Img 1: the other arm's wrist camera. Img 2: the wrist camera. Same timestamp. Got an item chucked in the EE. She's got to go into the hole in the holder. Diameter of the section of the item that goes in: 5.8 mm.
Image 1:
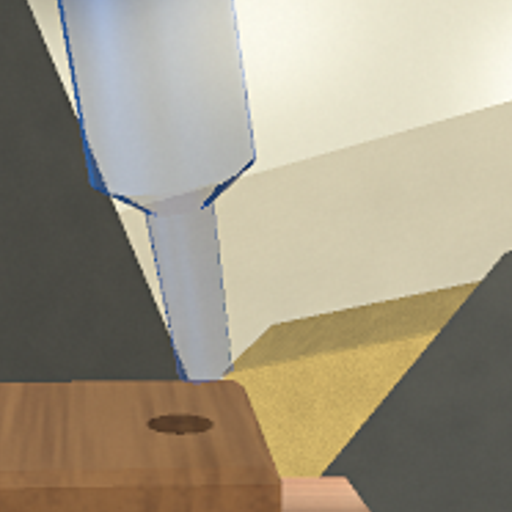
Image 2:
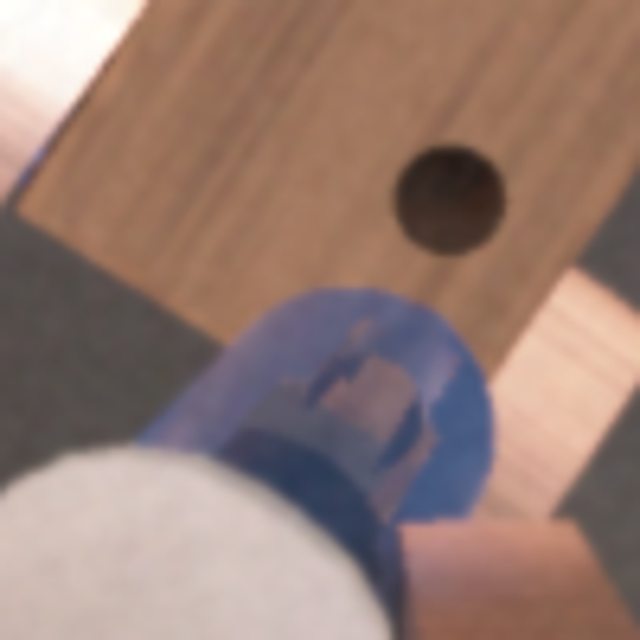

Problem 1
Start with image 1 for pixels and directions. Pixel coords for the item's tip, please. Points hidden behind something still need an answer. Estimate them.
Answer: (205,372)
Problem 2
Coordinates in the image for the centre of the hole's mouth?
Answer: (180,424)
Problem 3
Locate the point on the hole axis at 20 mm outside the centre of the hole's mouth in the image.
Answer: (181,206)
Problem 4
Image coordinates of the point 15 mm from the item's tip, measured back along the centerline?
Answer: (179,205)
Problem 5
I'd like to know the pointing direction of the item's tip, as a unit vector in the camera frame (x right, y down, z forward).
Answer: [0.16, 0.92, 0.36]
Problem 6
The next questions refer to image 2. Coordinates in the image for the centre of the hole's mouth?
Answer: (450,200)
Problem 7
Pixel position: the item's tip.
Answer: (412,346)
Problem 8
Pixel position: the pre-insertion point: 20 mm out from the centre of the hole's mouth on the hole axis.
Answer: (472,273)
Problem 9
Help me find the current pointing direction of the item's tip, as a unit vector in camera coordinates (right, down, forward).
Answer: [0.21, -0.19, 0.96]
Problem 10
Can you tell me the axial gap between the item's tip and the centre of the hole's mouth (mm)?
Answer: 6.7
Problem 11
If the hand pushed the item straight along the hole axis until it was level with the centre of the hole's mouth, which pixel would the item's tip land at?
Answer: (407,320)
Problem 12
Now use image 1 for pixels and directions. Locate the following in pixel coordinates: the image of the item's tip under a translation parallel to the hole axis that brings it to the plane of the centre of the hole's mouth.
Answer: (204,446)
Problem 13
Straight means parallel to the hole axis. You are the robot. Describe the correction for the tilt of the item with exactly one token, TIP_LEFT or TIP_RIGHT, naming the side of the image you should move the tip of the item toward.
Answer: TIP_LEFT
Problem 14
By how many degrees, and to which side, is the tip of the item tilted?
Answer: 9.0° to the right
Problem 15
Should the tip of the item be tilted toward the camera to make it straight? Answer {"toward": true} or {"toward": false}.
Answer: {"toward": true}
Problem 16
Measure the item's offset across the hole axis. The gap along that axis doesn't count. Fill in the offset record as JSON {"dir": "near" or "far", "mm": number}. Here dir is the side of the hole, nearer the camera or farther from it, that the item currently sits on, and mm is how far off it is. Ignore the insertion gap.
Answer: {"dir": "near", "mm": 6.6}
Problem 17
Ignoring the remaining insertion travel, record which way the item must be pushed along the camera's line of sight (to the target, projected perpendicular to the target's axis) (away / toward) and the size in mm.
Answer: Away, 6.6 mm
